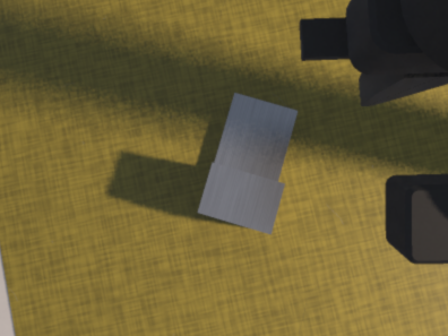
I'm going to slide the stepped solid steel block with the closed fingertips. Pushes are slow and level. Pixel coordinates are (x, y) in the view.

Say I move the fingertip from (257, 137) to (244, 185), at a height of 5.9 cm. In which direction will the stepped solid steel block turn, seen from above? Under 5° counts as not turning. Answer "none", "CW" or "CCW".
none
